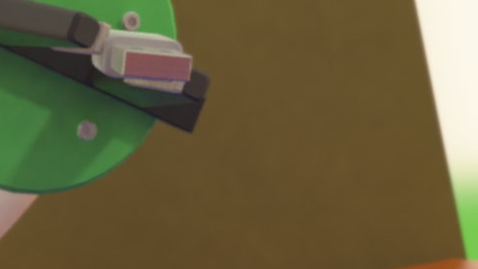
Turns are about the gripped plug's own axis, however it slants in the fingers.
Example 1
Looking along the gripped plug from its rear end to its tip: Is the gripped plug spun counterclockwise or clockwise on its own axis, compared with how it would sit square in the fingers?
clockwise
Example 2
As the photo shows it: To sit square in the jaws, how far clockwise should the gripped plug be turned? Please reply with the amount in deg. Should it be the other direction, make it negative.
20
